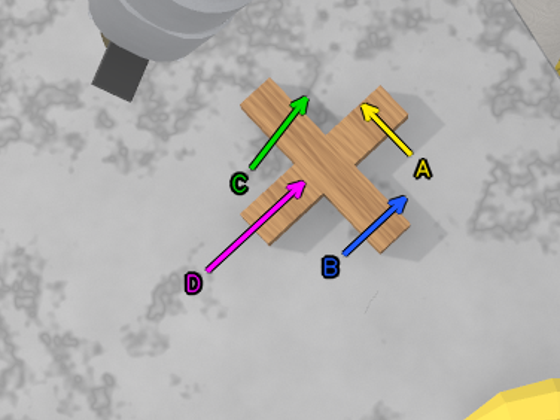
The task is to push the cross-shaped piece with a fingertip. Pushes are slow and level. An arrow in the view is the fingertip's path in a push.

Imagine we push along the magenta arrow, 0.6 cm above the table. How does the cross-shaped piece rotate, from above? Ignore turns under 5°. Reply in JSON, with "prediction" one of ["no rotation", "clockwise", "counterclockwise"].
{"prediction": "no rotation"}
